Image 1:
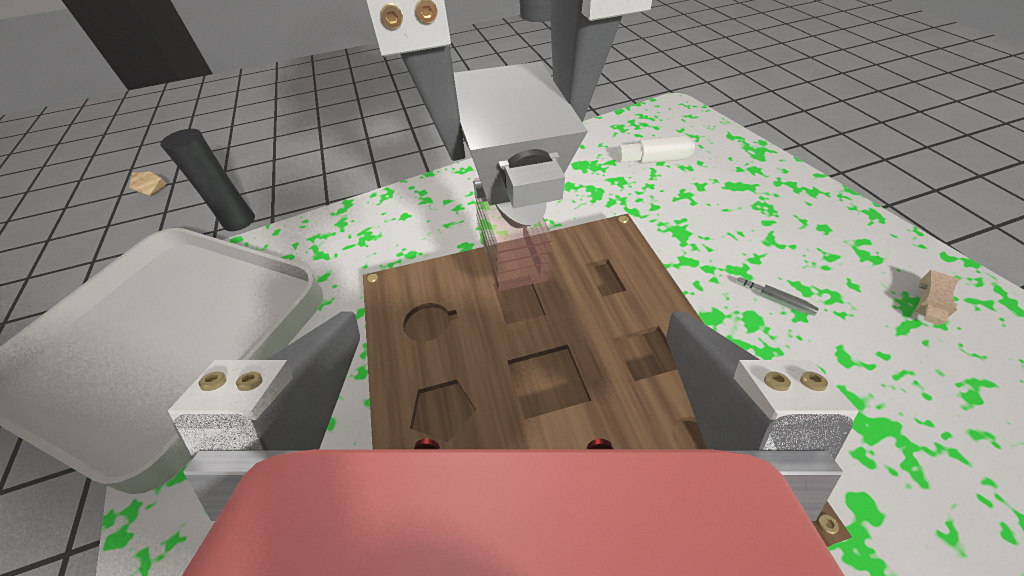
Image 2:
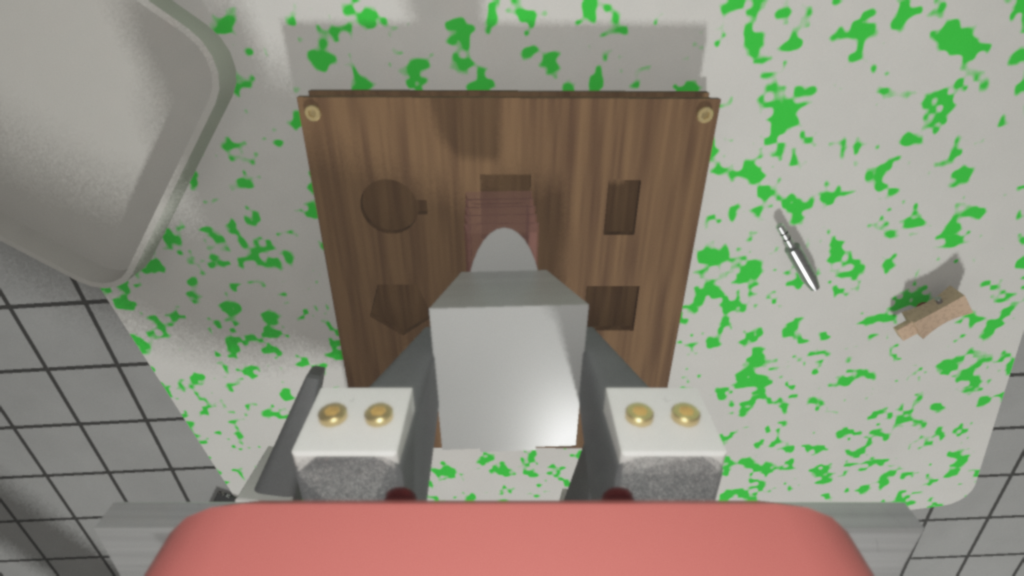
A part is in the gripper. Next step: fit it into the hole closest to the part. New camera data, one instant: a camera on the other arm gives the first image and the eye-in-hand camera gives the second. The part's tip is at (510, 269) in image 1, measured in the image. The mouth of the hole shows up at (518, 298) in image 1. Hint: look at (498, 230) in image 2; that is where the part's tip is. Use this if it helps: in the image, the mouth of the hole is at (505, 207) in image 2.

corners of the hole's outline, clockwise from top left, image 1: (492, 283), (529, 274), (545, 314), (506, 324)
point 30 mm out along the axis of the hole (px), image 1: (515, 258)
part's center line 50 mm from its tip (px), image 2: (503, 304)
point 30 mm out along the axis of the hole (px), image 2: (505, 236)
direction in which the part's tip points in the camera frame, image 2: [-0.05, -0.54, 0.84]
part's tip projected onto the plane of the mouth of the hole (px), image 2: (499, 208)
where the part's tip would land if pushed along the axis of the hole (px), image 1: (513, 300)
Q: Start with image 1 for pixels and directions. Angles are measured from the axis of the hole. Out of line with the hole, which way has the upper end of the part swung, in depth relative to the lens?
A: Toward the lens
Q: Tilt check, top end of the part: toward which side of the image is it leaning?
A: Right
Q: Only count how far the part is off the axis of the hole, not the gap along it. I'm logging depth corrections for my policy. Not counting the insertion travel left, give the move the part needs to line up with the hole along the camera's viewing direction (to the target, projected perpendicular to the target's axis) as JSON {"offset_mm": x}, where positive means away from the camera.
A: {"offset_mm": 0.8}
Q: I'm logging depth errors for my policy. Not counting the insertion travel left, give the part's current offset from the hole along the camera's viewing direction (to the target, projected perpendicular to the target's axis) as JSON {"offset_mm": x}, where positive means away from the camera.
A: {"offset_mm": -0.8}
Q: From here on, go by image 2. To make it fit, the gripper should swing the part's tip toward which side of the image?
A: Right
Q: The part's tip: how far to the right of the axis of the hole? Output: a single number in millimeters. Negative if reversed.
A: -2.6
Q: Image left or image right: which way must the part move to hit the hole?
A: Image right
